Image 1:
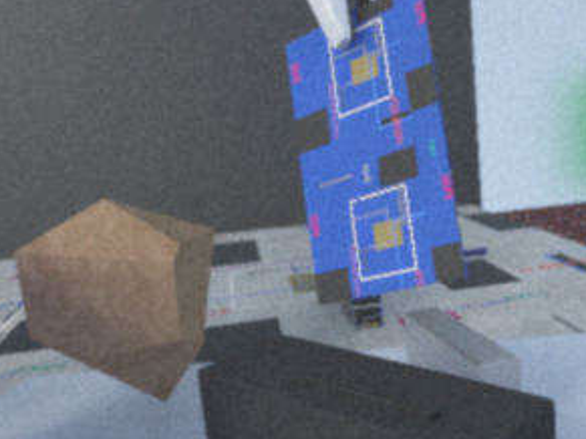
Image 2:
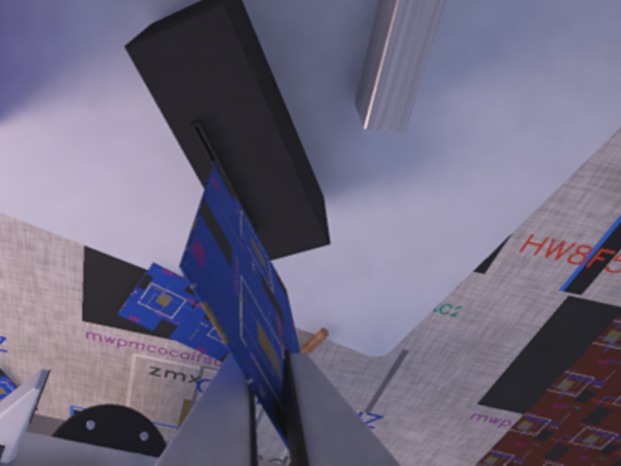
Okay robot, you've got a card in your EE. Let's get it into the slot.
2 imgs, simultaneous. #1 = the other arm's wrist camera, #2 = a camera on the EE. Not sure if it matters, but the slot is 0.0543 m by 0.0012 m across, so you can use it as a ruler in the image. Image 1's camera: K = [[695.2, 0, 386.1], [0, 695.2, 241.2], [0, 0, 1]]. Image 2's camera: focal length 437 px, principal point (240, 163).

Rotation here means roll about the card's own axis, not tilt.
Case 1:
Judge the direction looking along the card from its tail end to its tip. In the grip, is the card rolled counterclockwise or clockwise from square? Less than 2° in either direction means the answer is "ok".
counterclockwise
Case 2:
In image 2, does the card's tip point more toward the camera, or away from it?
away
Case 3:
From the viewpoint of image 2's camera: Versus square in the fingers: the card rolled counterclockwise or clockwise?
counterclockwise
